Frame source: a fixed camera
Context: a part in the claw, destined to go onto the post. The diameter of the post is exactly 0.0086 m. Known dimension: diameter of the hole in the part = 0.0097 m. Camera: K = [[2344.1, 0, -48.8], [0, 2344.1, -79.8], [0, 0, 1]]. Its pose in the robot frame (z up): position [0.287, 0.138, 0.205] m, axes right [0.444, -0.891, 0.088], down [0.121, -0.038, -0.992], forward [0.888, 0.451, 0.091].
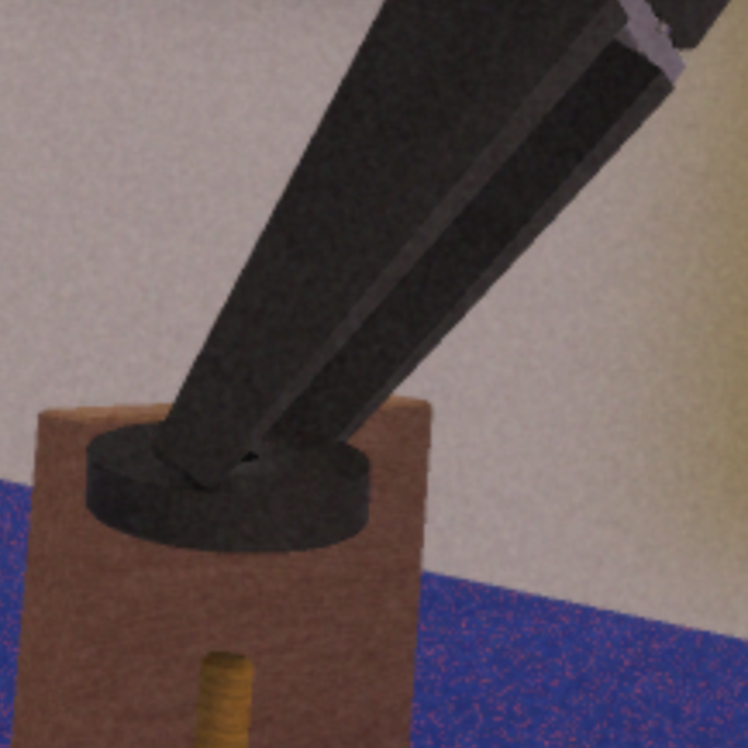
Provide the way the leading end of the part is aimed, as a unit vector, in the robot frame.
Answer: [0.14, 0.00, -0.99]
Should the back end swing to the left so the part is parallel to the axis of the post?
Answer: No
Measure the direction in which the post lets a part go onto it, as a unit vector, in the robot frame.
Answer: [0.00, 0.00, -1.00]
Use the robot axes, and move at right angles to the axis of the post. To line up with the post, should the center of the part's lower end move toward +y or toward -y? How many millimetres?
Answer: -y, 0.1 mm
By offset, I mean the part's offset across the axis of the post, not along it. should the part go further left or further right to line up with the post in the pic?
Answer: further right
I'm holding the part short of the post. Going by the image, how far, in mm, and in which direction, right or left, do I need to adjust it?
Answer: 2.0 mm, right
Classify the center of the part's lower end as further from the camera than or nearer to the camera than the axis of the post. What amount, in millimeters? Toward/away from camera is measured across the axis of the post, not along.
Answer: Hard to tell from this view: somewhere between 12.0 mm nearer and 1.0 mm nearer. A closer look or another angle would help.
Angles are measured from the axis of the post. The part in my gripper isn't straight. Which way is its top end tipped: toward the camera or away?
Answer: Toward the camera.
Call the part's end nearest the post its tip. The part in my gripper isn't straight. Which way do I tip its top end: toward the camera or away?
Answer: Away from the camera.
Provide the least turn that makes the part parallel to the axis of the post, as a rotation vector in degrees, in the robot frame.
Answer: [0, 8, 0]
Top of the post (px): (227, 655)
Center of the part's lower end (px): (226, 512)
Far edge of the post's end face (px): (227, 651)
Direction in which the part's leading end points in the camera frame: [-0.02, 1.00, 0.04]
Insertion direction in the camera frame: [-0.09, 0.99, -0.09]
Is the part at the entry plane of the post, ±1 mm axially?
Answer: No
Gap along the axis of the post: 23.3 mm
